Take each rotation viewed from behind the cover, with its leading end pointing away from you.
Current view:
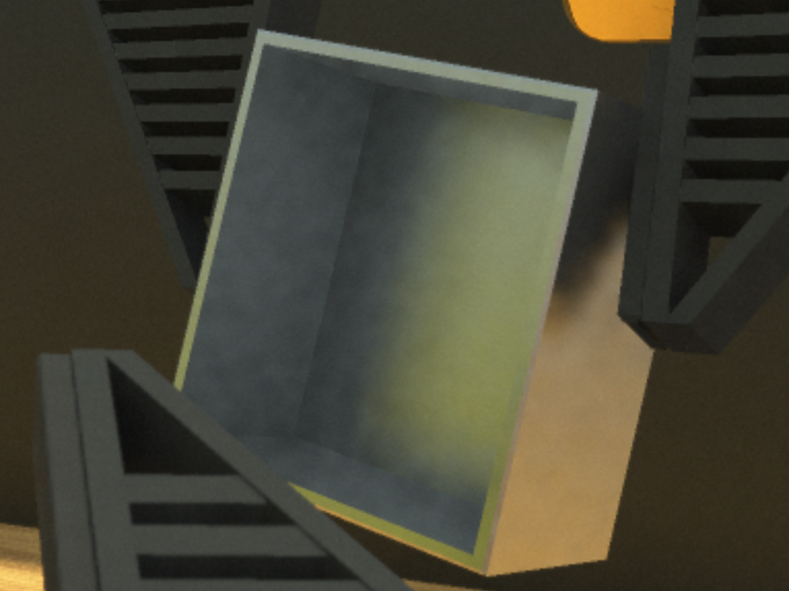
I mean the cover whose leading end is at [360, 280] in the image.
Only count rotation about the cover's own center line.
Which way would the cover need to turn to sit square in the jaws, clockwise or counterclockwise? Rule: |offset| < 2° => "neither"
Clockwise

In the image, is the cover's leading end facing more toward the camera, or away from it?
Toward
